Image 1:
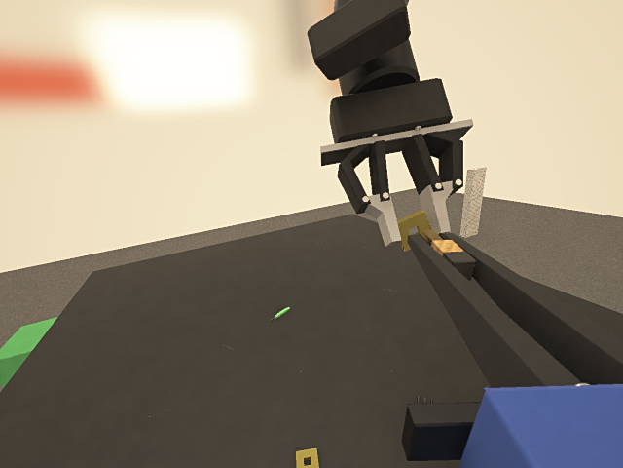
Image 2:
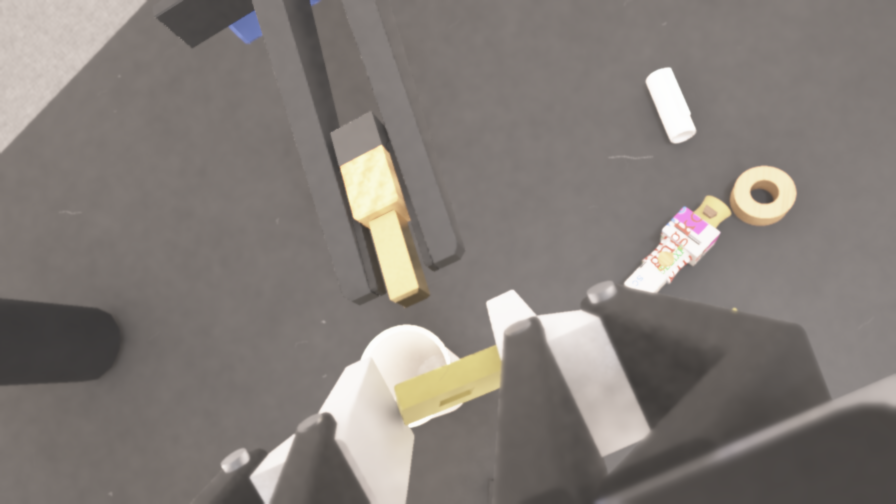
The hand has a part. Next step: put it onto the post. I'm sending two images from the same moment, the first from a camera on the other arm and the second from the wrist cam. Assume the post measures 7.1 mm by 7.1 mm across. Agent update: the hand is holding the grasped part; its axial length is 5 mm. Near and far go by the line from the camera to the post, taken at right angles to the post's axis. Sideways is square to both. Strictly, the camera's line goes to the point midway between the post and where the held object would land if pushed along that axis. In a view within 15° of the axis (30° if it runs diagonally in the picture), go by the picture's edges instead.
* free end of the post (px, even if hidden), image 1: (426, 233)
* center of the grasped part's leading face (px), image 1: (414, 232)
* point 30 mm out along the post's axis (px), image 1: (411, 218)
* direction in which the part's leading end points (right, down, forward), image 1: [0.05, 0.36, -0.93]
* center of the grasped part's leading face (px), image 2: (447, 375)
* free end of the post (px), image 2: (411, 300)
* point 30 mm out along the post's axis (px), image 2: (450, 431)
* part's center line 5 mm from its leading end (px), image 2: (456, 396)
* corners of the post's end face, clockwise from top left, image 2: (395, 302), (417, 292), (427, 298), (406, 307)
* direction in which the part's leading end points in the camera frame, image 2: [-0.37, -0.85, 0.37]
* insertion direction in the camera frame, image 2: [-0.29, -0.85, 0.43]
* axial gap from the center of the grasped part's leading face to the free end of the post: 17.5 mm
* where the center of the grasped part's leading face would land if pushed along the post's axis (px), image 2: (425, 304)
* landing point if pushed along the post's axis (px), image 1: (423, 241)
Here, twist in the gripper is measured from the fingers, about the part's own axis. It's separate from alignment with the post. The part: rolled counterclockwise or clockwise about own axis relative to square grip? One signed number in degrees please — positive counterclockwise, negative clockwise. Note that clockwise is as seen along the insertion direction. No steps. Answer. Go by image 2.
-17
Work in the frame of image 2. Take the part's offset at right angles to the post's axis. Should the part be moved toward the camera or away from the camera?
toward the camera
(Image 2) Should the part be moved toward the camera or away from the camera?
toward the camera
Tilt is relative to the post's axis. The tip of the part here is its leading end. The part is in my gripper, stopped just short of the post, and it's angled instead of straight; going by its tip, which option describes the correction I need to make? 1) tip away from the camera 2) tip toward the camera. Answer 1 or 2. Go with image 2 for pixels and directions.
1
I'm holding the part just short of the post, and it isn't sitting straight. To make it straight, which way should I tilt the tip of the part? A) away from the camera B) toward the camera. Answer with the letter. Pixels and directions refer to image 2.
A
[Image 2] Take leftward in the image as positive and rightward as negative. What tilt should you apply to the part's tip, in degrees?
-5°
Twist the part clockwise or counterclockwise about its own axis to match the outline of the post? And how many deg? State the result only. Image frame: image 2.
counterclockwise, 24°
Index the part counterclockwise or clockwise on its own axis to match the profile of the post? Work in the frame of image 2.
counterclockwise
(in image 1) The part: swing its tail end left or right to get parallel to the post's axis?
right
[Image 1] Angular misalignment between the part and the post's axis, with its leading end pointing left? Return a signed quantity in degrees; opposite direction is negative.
-6
